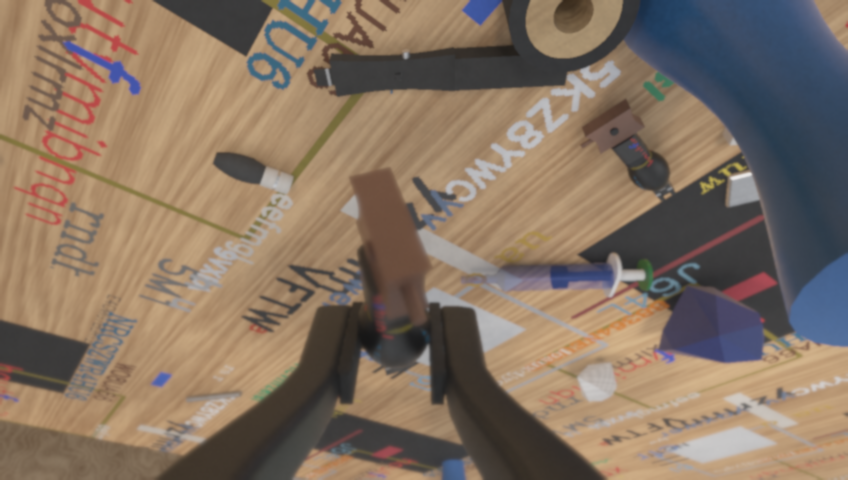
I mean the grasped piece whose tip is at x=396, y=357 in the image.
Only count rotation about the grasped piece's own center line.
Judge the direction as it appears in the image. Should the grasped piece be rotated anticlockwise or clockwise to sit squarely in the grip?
Clockwise
